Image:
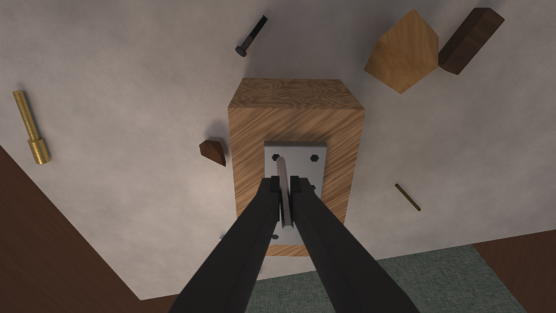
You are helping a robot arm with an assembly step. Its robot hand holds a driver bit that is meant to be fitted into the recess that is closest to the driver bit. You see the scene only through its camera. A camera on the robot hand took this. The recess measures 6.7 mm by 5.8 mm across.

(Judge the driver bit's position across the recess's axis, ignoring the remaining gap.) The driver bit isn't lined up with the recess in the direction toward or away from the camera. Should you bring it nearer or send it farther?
Farther
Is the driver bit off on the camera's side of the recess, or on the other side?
the camera's side
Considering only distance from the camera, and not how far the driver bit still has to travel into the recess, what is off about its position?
It is too close to the camera
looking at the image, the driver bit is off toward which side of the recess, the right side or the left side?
the right side
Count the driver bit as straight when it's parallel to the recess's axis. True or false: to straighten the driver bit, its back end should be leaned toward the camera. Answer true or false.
true
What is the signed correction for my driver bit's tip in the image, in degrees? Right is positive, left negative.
3°
